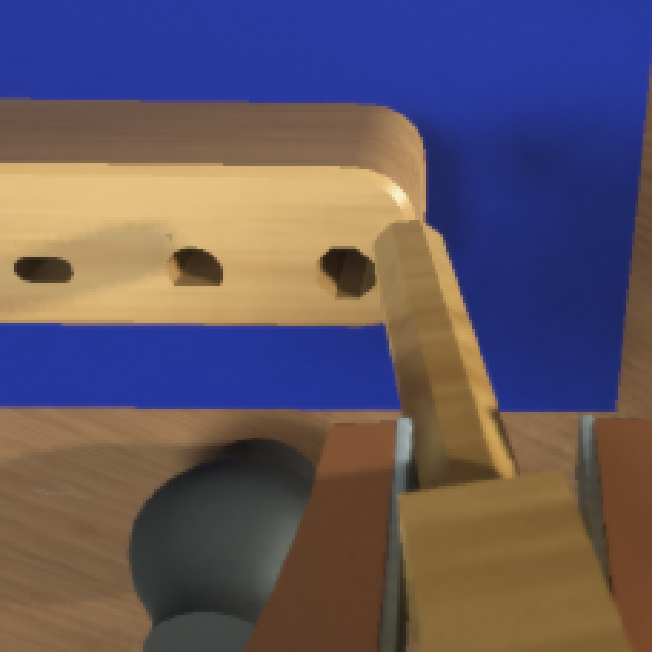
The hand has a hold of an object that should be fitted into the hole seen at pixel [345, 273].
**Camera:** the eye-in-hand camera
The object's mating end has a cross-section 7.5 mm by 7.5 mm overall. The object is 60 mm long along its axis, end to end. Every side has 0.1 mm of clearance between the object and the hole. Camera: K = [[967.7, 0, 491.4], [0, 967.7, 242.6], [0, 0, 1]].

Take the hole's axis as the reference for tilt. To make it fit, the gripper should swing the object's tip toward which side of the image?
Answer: Right
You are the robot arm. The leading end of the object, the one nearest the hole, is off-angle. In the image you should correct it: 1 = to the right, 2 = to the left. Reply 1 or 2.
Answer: 1
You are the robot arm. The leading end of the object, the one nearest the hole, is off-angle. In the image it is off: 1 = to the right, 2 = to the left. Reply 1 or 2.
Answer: 2
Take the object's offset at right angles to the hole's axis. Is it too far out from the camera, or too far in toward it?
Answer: Too far in toward the camera, 15.3 mm.
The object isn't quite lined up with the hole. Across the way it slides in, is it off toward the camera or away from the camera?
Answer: toward
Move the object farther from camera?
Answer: Yes
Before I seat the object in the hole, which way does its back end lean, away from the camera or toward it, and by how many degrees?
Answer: Toward the camera, by 2.9 degrees.
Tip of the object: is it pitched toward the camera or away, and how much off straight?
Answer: Away, 2.9°
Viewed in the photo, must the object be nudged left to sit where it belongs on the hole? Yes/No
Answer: Yes
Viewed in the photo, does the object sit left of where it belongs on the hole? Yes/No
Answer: No
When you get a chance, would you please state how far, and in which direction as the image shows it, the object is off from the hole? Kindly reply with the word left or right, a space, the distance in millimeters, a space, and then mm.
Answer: right 6.7 mm
